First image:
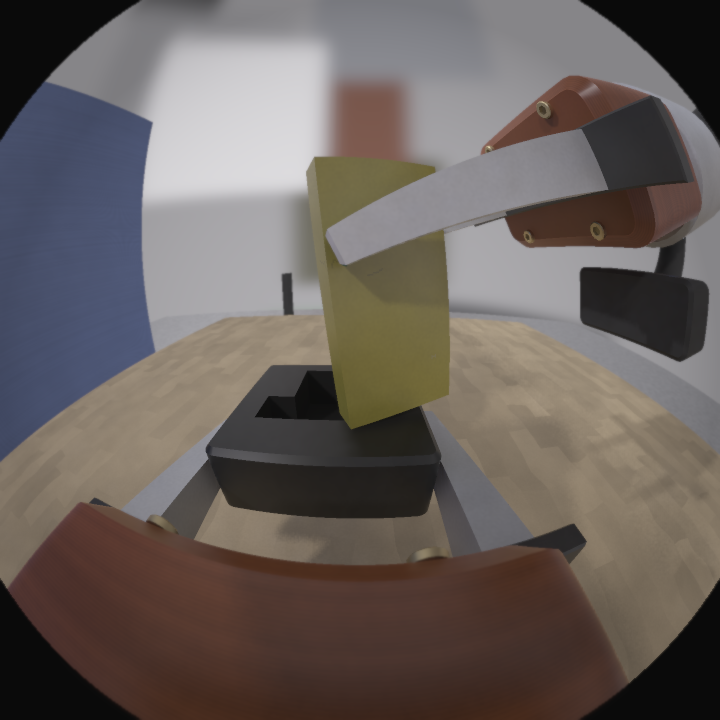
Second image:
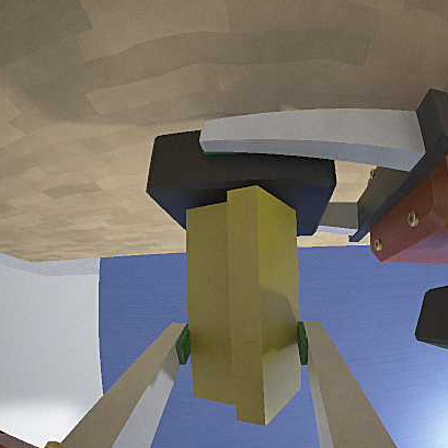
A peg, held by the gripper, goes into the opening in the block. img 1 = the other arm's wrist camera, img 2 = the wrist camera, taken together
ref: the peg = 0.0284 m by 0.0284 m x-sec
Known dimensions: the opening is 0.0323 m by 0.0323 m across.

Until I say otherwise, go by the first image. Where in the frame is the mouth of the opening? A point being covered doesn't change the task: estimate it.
[323, 390]

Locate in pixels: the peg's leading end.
[379, 389]

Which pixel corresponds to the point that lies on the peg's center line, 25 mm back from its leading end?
[370, 303]

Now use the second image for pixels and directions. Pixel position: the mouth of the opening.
[236, 220]

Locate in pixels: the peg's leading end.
[235, 206]

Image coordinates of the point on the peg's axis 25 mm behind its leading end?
[237, 290]

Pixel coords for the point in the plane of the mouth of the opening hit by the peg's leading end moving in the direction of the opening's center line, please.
[235, 202]

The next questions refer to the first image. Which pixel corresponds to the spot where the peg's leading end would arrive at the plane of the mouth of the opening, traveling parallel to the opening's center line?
[379, 394]

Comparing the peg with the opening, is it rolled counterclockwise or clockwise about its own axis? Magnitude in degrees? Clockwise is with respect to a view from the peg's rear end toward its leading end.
22.2 deg counterclockwise

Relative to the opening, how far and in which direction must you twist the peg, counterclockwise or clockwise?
Twist it 22.2° clockwise.

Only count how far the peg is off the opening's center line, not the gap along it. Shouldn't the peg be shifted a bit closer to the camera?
No

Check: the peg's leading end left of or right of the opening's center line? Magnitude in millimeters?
16.6 mm right

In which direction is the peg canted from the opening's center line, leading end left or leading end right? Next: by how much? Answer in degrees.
6.5 deg right

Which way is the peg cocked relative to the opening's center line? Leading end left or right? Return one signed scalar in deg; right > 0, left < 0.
+6.5
